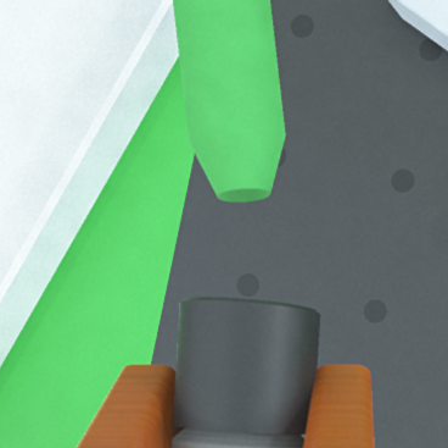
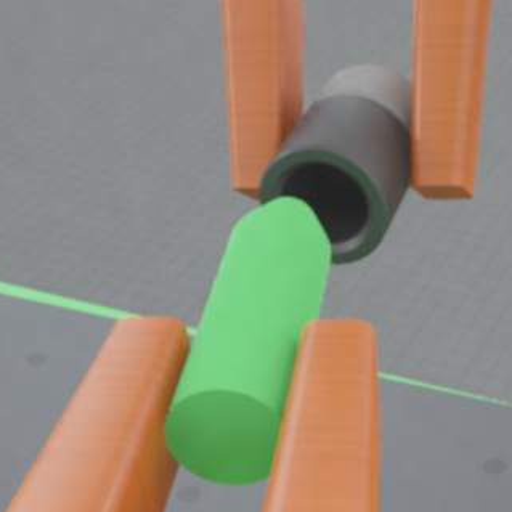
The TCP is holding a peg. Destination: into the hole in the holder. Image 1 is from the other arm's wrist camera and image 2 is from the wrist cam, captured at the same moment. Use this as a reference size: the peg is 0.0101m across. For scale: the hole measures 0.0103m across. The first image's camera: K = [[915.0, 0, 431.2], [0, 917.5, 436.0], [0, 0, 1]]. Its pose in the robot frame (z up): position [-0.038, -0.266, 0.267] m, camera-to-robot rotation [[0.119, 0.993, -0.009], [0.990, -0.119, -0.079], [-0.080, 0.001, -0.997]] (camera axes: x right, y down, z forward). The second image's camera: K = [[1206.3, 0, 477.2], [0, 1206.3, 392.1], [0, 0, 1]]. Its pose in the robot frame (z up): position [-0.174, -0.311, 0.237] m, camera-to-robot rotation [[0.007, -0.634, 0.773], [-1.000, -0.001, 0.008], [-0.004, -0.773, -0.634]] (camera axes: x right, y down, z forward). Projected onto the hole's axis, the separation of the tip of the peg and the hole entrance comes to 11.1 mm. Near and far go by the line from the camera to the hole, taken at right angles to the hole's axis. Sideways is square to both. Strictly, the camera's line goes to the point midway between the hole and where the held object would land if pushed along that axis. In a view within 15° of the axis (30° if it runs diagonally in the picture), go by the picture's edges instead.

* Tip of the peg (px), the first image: (244, 195)
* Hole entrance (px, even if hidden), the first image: (251, 306)
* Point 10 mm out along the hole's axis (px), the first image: (257, 215)
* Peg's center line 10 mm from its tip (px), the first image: (233, 100)
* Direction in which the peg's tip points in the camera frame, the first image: [0.11, 0.99, 0.02]
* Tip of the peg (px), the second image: (289, 221)
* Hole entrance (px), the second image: (322, 208)
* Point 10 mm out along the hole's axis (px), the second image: (294, 253)
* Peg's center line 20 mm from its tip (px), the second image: (258, 330)
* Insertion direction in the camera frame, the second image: [0.19, -0.60, 0.77]
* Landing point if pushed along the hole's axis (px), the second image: (320, 171)
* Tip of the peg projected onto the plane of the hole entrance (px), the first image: (237, 300)
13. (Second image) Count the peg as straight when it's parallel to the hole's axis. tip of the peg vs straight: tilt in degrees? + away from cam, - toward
+6°
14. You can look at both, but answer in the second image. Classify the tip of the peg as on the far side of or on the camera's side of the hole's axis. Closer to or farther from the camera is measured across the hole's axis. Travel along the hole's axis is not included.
Camera's side
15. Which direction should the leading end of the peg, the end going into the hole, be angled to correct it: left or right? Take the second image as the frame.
right
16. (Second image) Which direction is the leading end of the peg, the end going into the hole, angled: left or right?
left
